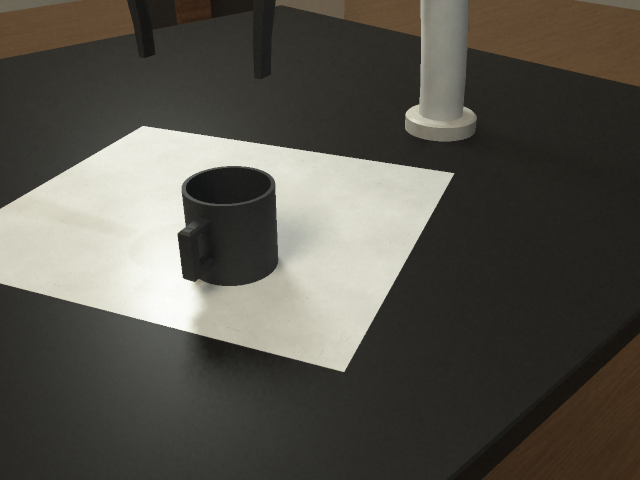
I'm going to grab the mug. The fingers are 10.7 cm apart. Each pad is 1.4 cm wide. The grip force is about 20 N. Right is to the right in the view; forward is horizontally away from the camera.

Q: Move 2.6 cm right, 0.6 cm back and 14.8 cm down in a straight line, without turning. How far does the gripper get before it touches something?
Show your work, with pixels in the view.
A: Path of the gripper's tip: (202, 65) to (246, 235)
Height above the table: 17.3 cm to 2.4 cm
Nothing is in the way.
Answer: All the way
